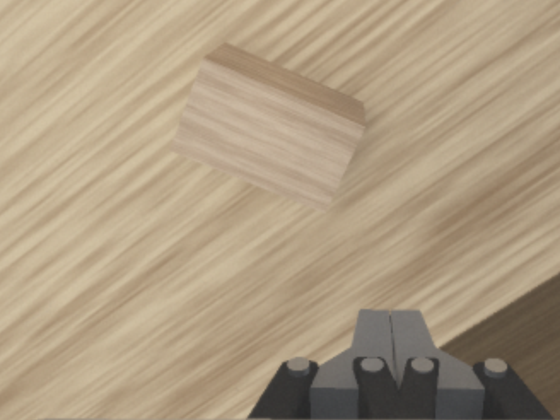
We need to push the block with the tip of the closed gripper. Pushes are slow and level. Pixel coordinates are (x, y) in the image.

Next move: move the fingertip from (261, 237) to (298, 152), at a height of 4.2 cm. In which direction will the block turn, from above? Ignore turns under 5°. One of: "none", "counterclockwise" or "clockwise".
counterclockwise
